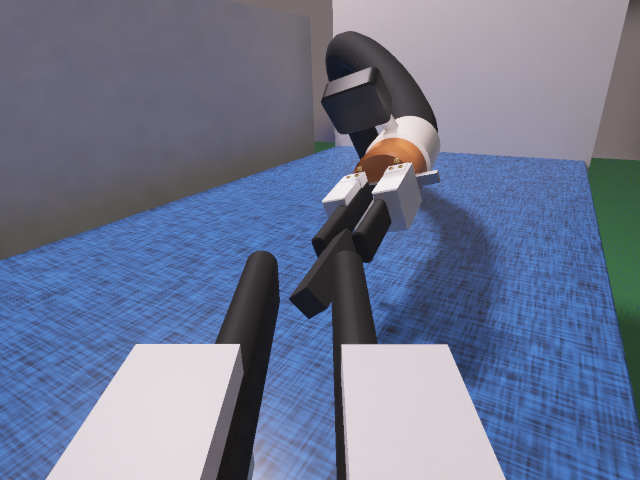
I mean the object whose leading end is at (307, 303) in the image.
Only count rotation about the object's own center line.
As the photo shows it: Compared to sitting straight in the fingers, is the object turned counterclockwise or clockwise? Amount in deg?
counterclockwise, 27°
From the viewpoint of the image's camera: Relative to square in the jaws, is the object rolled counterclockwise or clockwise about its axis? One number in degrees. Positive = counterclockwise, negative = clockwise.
27
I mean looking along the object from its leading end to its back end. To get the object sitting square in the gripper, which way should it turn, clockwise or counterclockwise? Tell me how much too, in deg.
clockwise, 27°
